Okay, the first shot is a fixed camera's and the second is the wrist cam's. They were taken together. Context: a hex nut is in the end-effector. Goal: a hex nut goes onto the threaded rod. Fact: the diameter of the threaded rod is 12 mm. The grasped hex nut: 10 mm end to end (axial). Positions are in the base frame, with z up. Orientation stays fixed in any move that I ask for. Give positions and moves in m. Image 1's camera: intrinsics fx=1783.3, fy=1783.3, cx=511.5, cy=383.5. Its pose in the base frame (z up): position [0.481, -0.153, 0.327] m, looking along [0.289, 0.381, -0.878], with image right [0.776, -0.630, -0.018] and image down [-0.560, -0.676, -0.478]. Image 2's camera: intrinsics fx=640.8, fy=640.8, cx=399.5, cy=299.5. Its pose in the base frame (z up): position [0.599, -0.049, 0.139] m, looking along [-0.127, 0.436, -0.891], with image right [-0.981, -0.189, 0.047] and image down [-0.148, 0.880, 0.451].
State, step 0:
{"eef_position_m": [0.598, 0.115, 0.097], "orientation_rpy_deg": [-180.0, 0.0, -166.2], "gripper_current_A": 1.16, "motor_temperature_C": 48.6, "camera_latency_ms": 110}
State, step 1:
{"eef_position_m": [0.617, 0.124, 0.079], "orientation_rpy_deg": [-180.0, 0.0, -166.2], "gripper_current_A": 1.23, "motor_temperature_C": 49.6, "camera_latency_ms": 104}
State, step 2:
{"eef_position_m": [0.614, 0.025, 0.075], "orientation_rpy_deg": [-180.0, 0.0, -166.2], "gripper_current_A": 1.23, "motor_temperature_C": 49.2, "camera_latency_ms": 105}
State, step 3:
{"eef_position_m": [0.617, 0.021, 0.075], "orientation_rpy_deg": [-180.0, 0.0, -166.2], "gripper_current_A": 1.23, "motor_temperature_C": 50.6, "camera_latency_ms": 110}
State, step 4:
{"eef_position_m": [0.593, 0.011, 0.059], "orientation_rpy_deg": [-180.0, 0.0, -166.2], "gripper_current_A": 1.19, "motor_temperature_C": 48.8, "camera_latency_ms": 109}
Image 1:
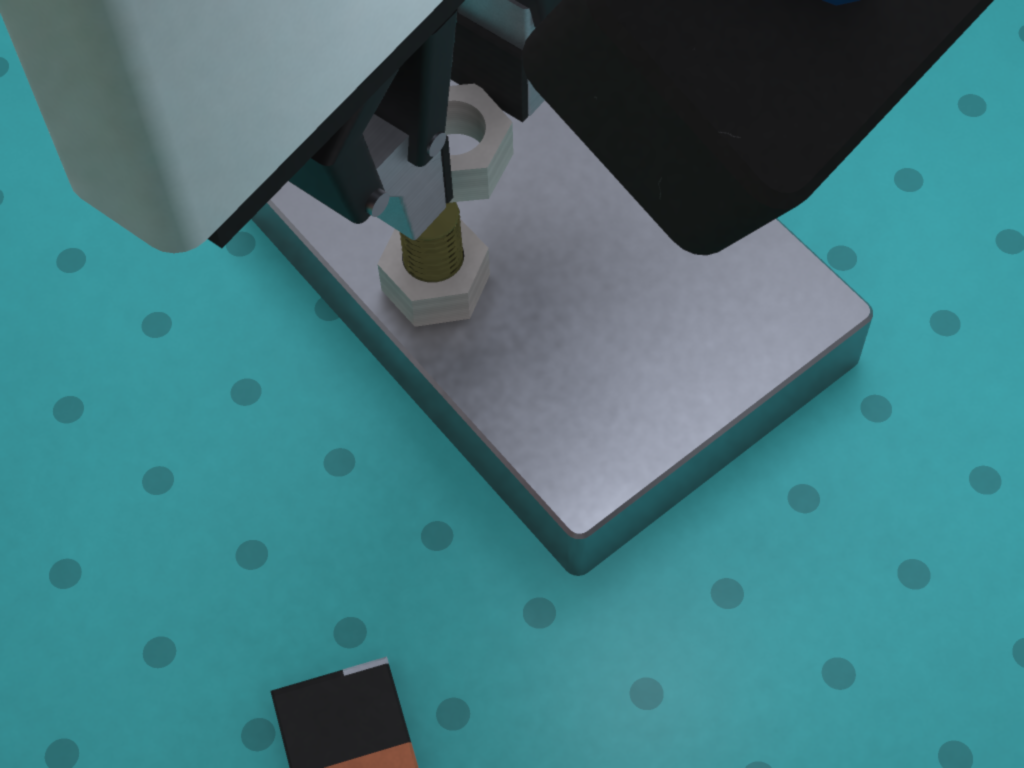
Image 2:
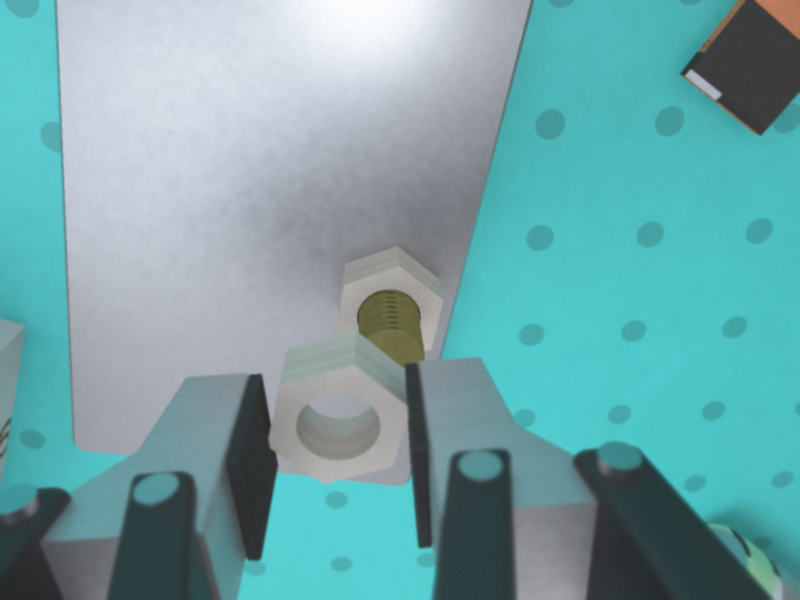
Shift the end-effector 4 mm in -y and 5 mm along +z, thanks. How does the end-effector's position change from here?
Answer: [0.000, -0.004, 0.005]
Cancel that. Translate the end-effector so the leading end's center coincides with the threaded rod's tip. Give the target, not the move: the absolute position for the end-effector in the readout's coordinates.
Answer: [0.585, 0.009, 0.051]
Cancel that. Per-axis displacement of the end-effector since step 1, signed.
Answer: [-0.024, -0.113, -0.020]
